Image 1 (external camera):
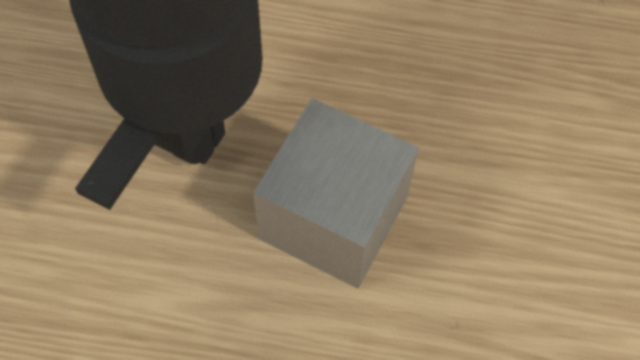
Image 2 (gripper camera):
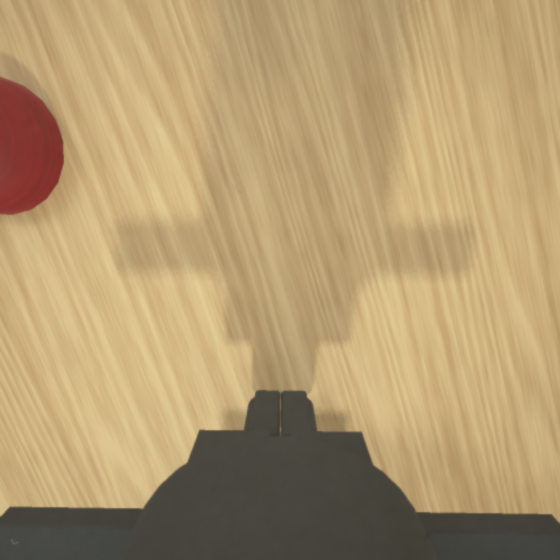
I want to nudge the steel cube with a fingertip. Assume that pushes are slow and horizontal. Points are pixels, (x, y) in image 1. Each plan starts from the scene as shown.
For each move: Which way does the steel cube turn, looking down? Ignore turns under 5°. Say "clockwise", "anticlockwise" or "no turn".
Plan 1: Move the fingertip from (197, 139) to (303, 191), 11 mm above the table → no turn
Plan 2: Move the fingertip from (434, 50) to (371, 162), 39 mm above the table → clockwise
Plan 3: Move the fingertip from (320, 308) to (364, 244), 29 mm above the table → anticlockwise
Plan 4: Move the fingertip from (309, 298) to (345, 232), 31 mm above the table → anticlockwise
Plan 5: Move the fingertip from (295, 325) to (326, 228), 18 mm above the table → no turn
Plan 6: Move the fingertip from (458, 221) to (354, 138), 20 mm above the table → anticlockwise
